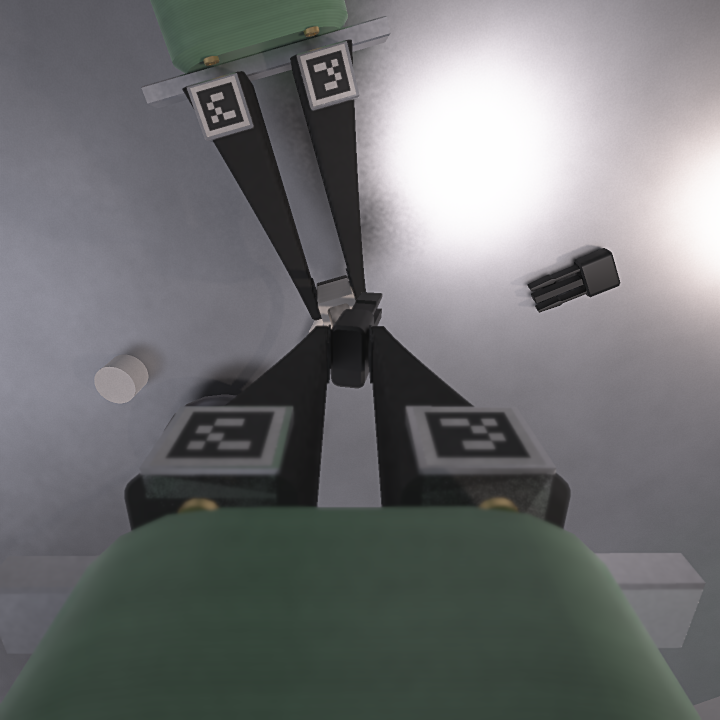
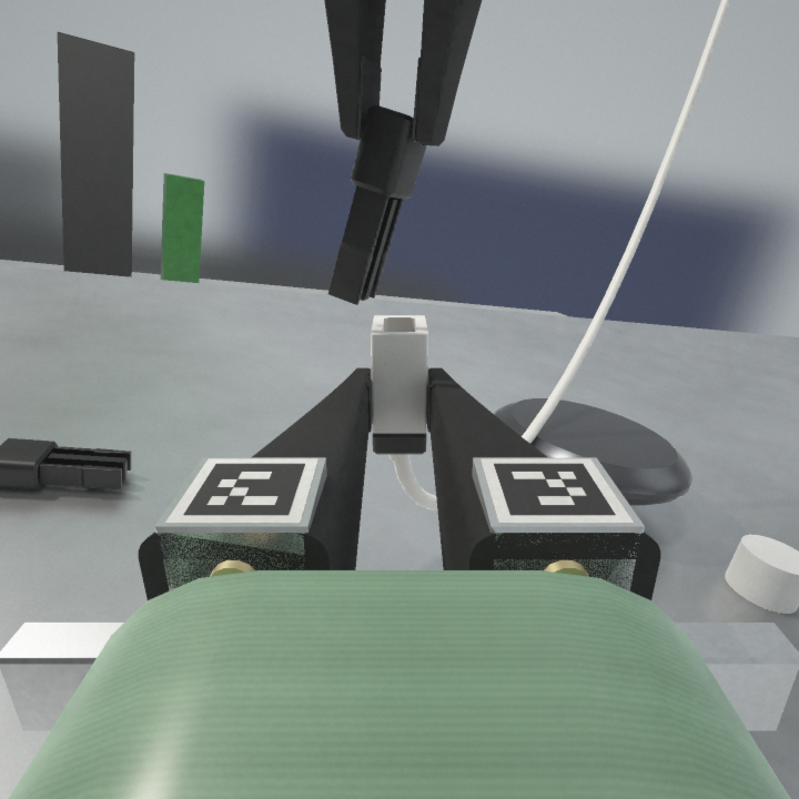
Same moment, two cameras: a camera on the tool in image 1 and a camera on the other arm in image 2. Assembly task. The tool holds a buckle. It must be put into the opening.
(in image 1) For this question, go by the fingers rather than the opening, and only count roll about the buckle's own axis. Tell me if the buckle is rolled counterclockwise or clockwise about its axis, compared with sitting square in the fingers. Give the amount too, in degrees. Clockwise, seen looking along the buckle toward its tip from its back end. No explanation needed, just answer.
0 deg

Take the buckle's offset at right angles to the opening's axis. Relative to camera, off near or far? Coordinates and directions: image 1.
Near

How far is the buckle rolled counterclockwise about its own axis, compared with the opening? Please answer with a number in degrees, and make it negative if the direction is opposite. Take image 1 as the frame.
-15

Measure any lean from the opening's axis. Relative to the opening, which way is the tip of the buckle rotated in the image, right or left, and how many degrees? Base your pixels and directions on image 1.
Right, 17 degrees

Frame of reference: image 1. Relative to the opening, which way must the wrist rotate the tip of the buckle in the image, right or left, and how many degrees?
Left, 17 degrees
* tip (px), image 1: [371, 311]
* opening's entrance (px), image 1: [343, 326]
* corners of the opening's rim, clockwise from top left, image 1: [326, 308], [348, 302], [359, 343], [338, 349]
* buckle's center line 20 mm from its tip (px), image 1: [361, 331]
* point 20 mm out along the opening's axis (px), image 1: [347, 344]
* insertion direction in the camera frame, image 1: [-0.10, -0.39, 0.92]
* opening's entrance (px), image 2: [399, 324]
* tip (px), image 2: [352, 296]
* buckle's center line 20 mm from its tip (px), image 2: [374, 216]
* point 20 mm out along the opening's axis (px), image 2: [399, 247]
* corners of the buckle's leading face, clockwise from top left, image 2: [327, 294], [348, 287], [375, 297], [356, 305]
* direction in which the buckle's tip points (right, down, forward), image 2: [-0.30, 0.88, 0.36]
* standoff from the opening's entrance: 8.5 mm
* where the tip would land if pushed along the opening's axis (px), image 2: [353, 328]
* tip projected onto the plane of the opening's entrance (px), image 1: [369, 305]

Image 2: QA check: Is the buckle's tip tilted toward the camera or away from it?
The tip is tilted 3° away from the camera.

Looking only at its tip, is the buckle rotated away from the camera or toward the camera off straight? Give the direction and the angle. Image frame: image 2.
Away from the camera, 3°
